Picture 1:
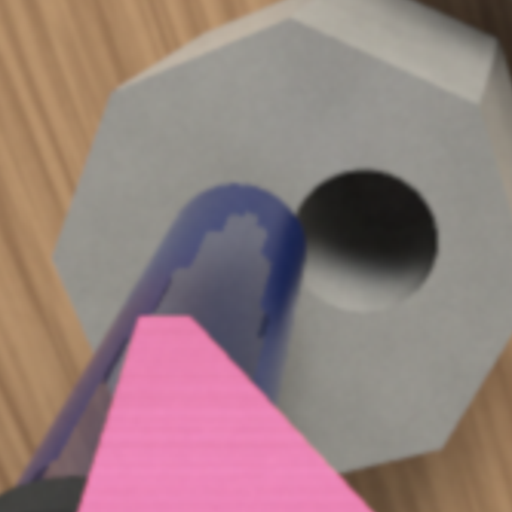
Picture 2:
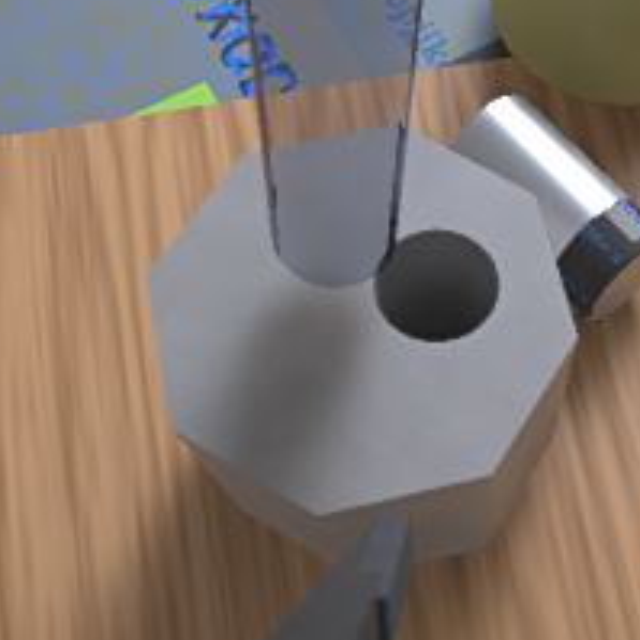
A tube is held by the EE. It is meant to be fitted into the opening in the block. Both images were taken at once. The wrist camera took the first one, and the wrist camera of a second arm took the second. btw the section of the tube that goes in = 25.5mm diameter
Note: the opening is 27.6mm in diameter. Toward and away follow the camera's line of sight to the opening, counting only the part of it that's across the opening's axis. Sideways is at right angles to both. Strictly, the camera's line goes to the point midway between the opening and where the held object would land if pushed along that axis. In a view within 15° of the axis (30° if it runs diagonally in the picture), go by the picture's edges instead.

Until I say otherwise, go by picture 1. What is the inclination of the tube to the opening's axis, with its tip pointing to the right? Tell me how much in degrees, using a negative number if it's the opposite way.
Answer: -5

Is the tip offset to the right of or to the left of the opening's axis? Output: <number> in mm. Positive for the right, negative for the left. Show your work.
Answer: Tip at (236, 252), opening at (363, 242)
Gap along the axis ≈ 14.1 mm
Pushed straight in, it lands at (252, 230)
Its miss has a component of 100.6 px to the left
Scale that way ≈ 5.27 px/mm
Offset = 100.6 / 5.27 = 19.1 mm
So: -19.1

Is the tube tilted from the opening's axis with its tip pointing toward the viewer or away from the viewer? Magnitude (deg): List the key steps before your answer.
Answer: If it were straight, the tube would be seen about 22° from end-on
It's seen about 16° from end-on
Its rear end leans 22 - 16 = 6° toward the viewer, so its tip points away from the viewer
So: away, 6°

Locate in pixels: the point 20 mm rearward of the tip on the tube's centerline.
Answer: (224, 283)

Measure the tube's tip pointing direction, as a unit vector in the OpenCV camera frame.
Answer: [0.19, -0.44, 0.88]

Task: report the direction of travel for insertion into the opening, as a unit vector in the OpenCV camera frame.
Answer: [0.30, -0.46, 0.83]

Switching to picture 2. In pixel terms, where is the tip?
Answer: (334, 235)

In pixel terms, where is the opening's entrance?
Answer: (436, 284)

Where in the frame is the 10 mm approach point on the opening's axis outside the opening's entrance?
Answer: (435, 263)

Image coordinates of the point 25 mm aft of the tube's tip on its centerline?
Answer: (334, 164)

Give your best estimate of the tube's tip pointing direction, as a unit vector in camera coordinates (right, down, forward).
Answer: [-0.16, 0.33, 0.93]

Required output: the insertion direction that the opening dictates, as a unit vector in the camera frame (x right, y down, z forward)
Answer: [-0.04, 0.31, 0.95]

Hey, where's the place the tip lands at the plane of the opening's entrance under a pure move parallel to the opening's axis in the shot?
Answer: (342, 267)
